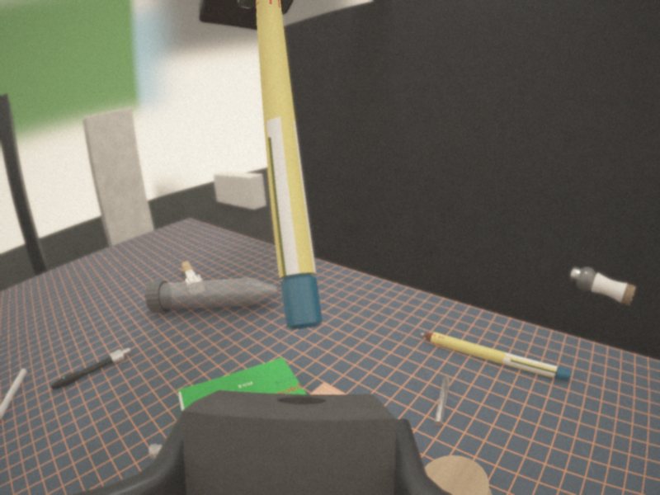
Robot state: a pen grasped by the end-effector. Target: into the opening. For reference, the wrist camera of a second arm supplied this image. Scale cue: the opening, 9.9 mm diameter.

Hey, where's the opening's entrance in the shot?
(302, 399)
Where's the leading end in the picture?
(305, 328)
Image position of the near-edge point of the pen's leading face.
(305, 328)
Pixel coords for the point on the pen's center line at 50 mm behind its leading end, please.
(280, 128)
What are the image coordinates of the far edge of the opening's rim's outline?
(302, 395)
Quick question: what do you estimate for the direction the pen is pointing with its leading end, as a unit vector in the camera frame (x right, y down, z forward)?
[0.15, 0.97, -0.21]
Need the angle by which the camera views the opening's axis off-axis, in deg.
79.8 deg
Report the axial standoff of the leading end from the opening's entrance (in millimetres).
15.2 mm
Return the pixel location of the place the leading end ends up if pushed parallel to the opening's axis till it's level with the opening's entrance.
(304, 395)
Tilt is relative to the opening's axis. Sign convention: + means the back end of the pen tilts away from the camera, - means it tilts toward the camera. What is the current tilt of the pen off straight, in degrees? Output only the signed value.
-1.7
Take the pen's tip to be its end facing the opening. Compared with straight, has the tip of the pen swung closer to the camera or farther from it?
farther
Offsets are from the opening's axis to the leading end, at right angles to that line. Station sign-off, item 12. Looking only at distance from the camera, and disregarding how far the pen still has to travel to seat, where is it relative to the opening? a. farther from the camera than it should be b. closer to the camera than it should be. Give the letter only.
a
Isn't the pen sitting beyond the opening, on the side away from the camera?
Yes
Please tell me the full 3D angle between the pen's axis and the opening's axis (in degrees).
9.0 deg
